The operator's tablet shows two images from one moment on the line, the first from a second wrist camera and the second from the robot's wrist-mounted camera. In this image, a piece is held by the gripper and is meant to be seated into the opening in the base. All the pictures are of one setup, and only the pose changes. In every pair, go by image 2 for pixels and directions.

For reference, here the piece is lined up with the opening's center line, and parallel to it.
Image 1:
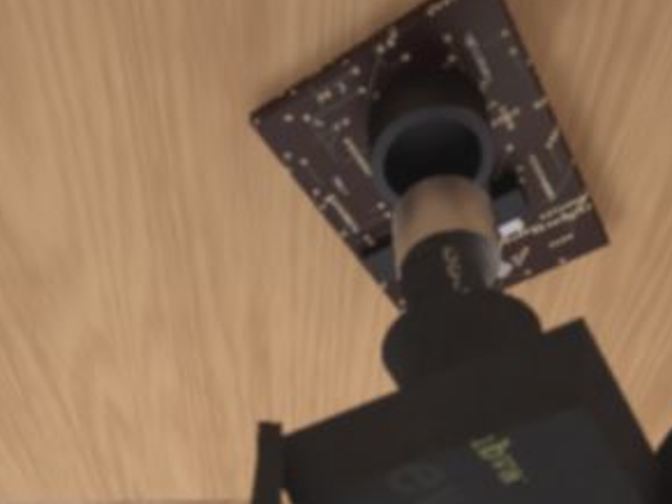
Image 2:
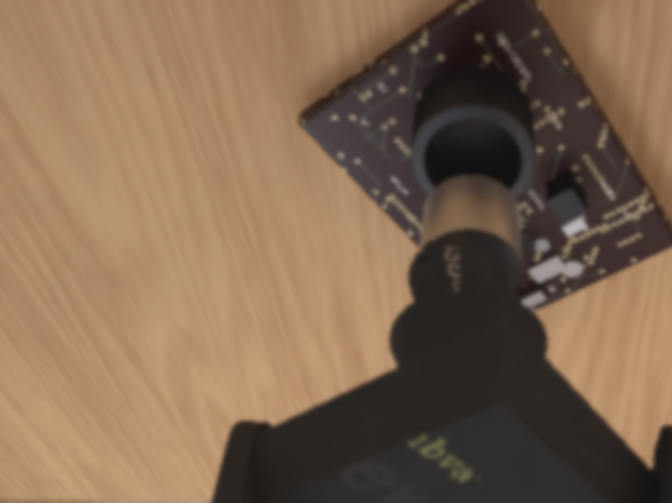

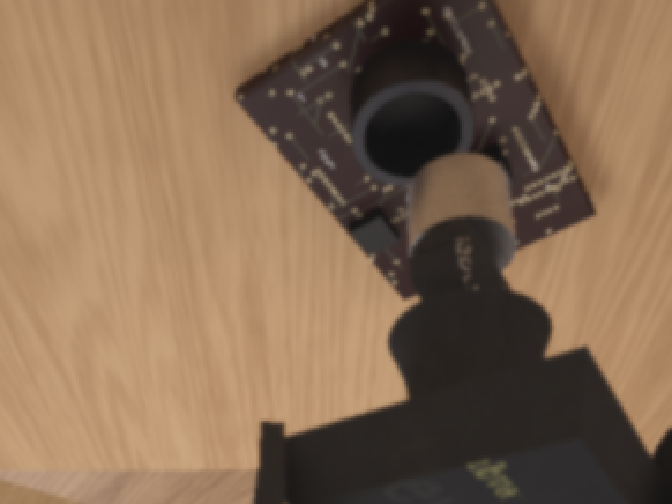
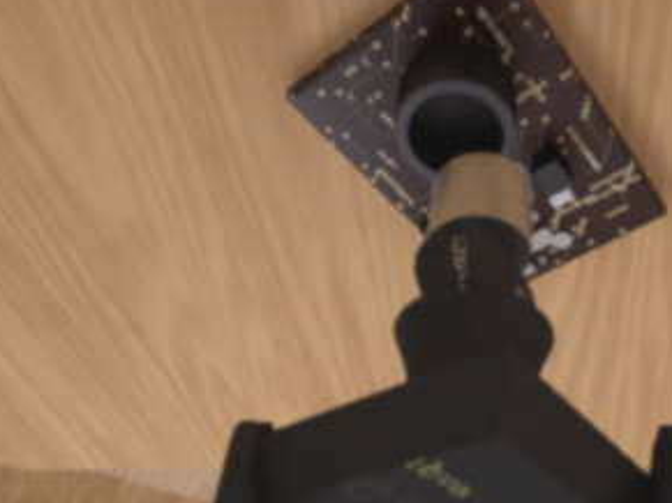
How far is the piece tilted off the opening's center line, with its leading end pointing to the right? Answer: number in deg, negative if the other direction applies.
+1
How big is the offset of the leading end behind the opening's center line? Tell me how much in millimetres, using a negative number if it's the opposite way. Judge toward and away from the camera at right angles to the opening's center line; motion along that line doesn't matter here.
-6.1
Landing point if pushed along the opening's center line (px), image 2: [485, 114]

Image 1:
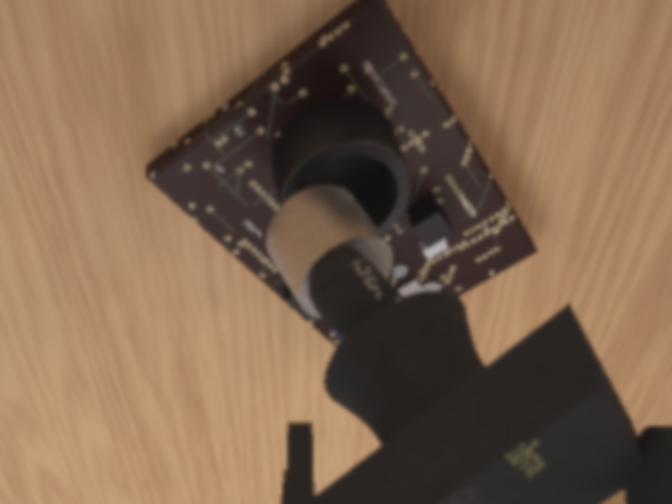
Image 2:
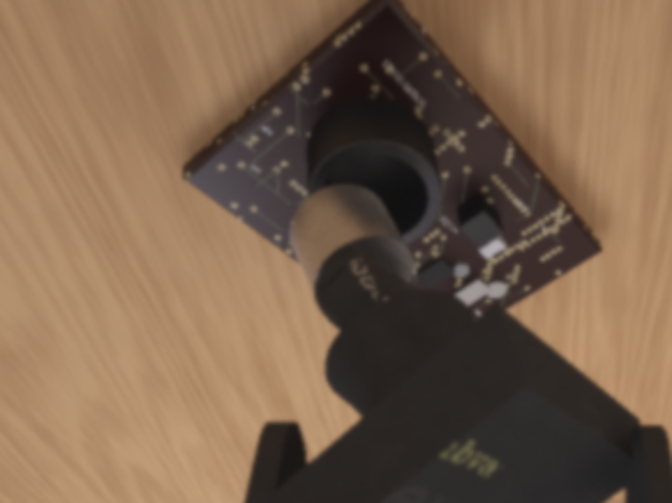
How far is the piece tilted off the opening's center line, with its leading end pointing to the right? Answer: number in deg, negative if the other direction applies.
-16
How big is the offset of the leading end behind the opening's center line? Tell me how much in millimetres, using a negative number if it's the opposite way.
+1.7
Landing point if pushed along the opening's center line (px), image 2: [336, 208]
